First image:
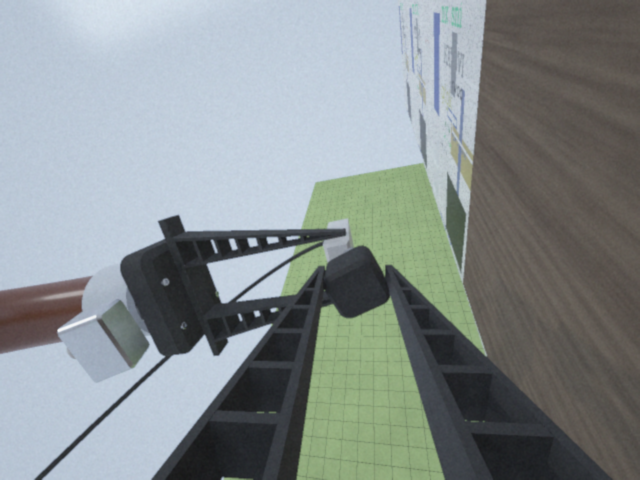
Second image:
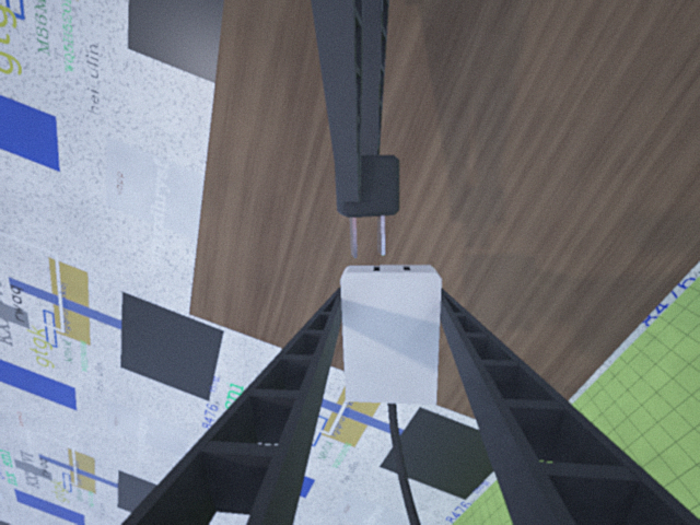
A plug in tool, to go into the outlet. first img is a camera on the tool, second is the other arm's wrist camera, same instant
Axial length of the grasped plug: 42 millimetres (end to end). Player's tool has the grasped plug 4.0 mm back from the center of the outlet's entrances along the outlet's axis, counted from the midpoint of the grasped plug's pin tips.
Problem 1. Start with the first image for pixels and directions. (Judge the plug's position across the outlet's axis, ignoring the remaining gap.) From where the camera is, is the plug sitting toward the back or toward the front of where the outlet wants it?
front
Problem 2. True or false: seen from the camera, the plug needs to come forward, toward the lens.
False
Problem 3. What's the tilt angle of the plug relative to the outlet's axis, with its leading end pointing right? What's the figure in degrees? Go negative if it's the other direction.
0
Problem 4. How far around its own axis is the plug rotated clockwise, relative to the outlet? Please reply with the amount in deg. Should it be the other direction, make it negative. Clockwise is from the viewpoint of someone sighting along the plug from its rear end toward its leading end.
-17
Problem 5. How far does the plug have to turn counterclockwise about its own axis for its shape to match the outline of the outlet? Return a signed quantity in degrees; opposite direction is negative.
-17
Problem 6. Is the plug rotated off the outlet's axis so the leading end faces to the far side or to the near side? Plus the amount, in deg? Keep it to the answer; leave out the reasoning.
0°
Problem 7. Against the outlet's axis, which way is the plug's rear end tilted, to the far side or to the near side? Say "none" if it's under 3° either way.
none
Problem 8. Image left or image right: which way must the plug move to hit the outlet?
Image left
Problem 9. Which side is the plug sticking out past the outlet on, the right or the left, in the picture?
right
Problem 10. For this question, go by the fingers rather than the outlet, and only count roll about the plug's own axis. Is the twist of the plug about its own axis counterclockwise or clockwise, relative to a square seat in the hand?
counterclockwise
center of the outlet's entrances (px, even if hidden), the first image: (344, 274)
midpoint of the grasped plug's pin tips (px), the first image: (353, 258)
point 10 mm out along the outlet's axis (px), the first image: (344, 281)
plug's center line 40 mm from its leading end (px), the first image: (356, 290)
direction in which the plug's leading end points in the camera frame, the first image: [0.09, -0.29, 0.95]
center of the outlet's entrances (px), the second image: (391, 268)
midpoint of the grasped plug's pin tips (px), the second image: (367, 255)
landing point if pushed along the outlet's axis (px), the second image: (367, 264)
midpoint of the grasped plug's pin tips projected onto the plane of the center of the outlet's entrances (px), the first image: (353, 256)
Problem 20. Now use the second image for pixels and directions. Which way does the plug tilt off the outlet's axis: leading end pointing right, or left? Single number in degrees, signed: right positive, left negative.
0
